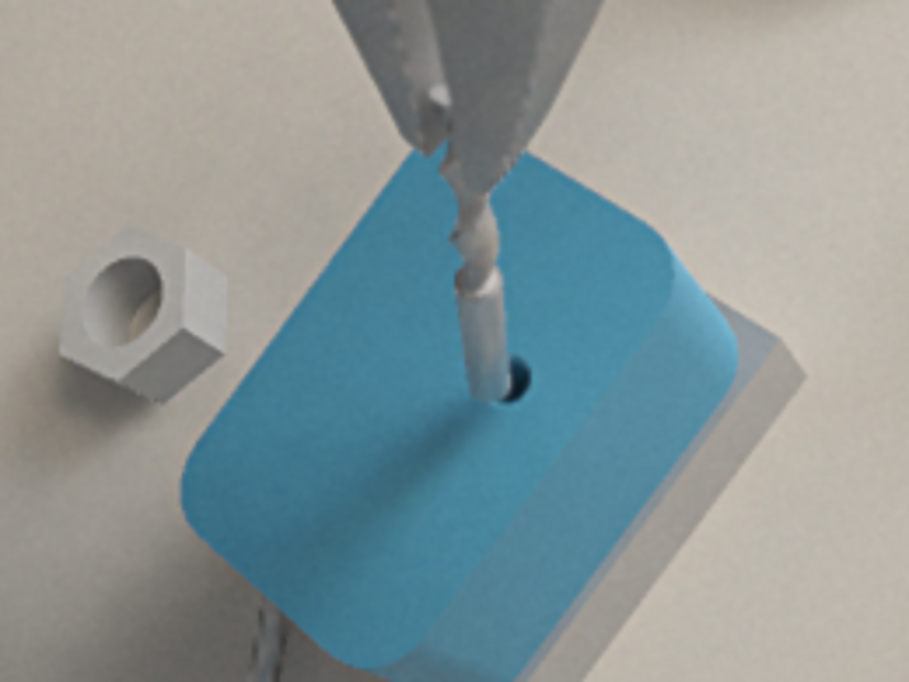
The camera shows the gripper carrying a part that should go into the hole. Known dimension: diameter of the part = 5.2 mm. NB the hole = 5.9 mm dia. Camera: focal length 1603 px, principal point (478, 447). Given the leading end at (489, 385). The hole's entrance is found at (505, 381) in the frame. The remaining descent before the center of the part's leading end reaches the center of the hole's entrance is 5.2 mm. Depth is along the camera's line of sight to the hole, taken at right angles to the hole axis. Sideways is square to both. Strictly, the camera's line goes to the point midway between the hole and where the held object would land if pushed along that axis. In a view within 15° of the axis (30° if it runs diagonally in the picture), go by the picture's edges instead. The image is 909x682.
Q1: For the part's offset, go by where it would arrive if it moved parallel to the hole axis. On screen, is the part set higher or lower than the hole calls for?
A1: lower

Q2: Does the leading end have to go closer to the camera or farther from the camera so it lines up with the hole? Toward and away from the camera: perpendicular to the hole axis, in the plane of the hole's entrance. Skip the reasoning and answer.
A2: farther

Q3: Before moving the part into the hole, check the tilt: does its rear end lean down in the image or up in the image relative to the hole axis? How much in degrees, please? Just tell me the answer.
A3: 17.7° up

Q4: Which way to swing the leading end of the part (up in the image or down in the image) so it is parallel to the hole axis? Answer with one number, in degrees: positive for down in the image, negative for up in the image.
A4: -17.7

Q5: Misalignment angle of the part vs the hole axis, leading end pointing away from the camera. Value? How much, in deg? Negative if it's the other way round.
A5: +12.2
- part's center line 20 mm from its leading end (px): (481, 310)
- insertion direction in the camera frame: [0.41, 0.29, 0.87]
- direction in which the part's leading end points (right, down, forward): [0.05, 0.39, 0.92]
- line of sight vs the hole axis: 30.6°
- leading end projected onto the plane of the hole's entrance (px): (505, 398)
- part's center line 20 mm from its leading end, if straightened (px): (419, 328)
